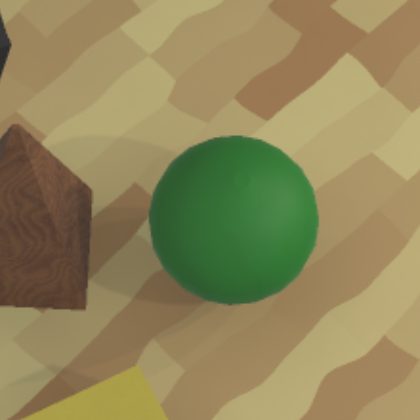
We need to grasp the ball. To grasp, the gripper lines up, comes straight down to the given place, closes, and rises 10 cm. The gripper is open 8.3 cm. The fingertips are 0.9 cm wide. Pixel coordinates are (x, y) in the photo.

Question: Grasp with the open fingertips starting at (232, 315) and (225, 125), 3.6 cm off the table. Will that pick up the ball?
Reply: Yes.
